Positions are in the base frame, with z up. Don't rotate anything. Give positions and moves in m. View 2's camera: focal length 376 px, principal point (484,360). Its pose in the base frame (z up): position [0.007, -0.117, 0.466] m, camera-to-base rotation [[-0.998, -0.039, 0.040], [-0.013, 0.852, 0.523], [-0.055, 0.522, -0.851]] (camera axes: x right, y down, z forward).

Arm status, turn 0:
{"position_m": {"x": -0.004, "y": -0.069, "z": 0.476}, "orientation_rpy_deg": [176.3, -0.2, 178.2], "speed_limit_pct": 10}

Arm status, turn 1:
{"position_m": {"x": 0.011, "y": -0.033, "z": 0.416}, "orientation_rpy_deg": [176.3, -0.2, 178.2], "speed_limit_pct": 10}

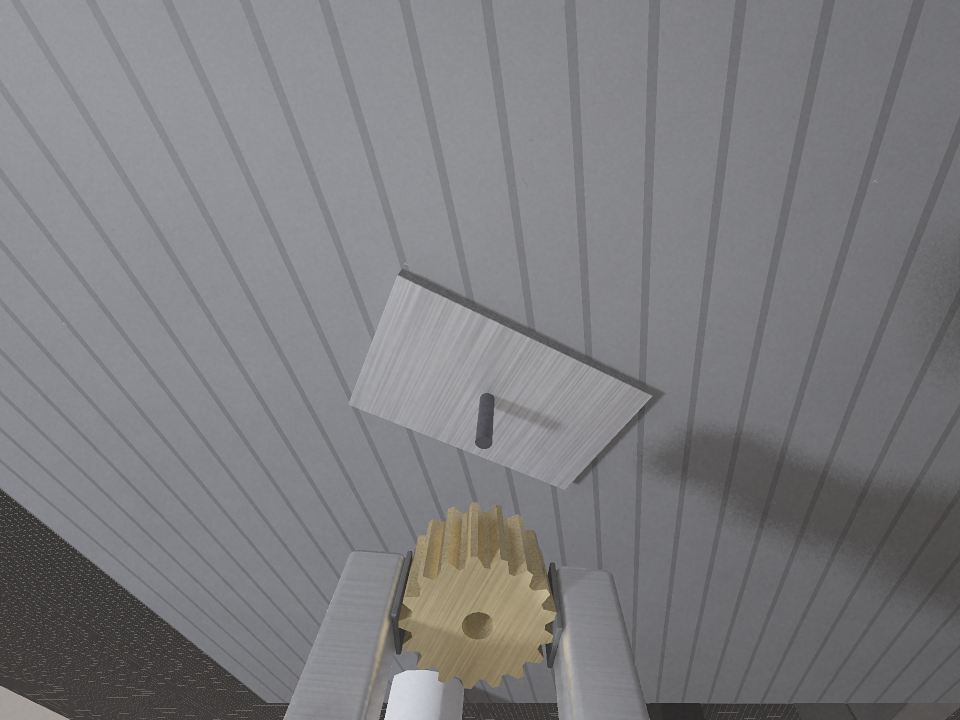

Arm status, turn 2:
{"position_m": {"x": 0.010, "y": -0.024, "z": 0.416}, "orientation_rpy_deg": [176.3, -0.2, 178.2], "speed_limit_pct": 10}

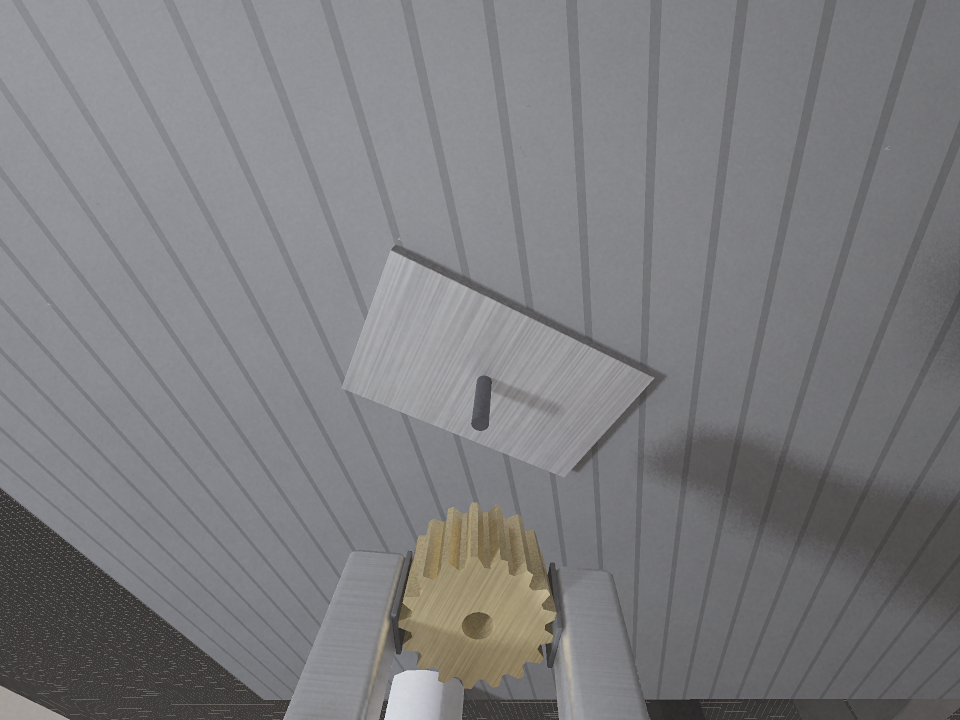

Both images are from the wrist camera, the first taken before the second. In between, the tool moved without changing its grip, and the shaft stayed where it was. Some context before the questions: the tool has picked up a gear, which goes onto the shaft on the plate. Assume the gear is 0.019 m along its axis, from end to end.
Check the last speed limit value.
10%
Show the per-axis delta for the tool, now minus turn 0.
{"x": 0.014, "y": 0.045, "z": -0.060}
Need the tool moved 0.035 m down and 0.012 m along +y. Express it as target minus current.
{"x": 0.000, "y": 0.012, "z": -0.035}
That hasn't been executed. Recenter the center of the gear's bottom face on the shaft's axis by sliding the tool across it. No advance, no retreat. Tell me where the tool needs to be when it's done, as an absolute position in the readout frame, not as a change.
{"x": 0.013, "y": -0.026, "z": 0.416}
